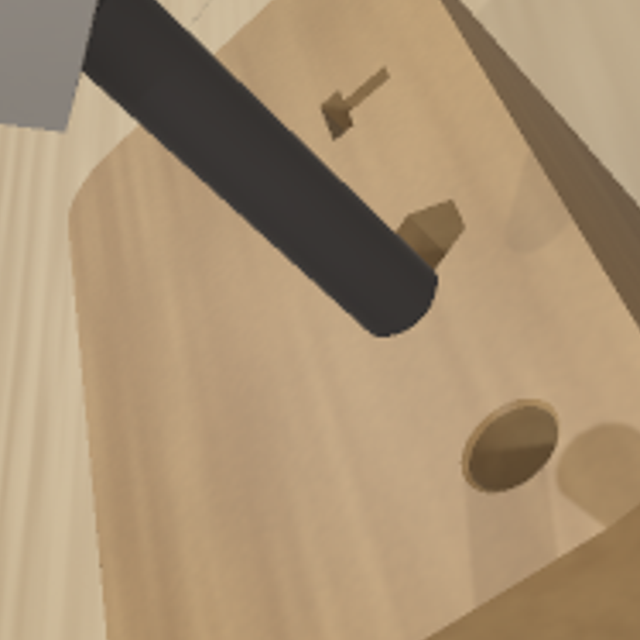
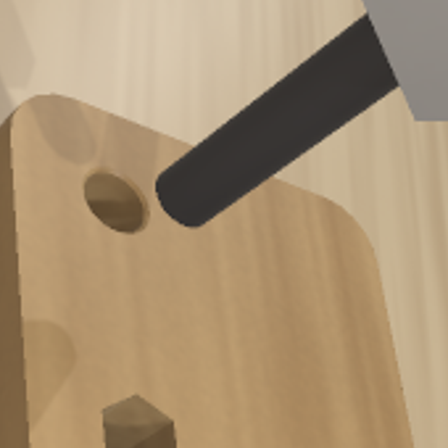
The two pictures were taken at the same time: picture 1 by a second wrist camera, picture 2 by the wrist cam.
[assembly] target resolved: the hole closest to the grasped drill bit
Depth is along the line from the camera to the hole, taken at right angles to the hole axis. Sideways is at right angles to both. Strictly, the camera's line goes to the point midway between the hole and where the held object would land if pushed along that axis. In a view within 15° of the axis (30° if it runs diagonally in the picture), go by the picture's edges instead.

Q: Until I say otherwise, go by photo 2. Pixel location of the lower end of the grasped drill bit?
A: [179, 201]
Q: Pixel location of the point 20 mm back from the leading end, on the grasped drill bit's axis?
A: [376, 54]
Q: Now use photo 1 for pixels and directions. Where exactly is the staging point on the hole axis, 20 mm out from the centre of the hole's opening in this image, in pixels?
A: [266, 222]
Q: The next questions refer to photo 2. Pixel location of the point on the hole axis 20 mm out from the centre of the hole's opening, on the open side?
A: [283, 56]
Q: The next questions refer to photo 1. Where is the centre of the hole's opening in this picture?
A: [509, 445]
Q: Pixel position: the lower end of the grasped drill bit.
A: [406, 306]
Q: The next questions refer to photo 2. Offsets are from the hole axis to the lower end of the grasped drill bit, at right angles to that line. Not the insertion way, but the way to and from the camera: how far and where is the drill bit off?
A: 3.7 mm too close to the camera
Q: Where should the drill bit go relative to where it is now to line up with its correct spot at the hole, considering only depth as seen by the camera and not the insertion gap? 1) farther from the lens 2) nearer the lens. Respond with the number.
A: 1
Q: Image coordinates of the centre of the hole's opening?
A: [116, 200]
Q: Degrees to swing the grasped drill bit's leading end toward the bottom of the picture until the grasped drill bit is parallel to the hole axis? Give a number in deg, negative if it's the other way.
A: +2
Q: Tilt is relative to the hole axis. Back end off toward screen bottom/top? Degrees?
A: Toward screen bottom, 2°
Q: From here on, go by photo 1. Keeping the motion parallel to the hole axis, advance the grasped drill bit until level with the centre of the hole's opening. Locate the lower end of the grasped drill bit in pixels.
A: [490, 386]
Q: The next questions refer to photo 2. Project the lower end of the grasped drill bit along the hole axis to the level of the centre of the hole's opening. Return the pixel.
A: [117, 251]
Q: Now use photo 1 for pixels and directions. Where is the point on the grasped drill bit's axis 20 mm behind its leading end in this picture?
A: [141, 57]
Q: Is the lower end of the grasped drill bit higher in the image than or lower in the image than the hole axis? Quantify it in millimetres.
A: higher, 1.6 mm
